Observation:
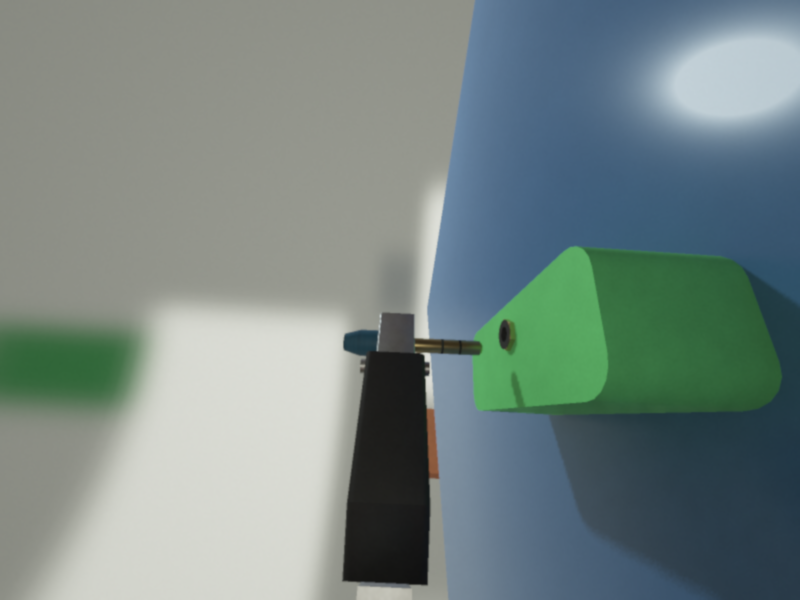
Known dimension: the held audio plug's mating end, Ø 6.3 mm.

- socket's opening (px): [503, 334]
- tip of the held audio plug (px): [481, 348]
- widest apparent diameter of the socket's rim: 16 px
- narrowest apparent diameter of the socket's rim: 6 px
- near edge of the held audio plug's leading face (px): [482, 348]
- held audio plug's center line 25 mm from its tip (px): [423, 345]
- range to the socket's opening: 13.8 cm
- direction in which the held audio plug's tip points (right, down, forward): [1.00, 0.05, 0.00]
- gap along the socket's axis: 8.5 mm
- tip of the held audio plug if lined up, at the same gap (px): [484, 333]
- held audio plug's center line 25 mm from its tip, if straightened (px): [423, 344]
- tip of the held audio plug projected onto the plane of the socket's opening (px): [500, 349]
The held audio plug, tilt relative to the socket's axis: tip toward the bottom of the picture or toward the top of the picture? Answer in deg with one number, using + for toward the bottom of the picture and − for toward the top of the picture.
-1
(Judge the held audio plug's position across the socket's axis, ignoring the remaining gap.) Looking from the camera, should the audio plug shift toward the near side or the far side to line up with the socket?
Near side
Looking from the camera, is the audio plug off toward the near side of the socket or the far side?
Far side
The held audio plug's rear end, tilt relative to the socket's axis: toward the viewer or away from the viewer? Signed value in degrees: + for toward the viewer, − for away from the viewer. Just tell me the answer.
-1
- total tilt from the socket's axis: 1°
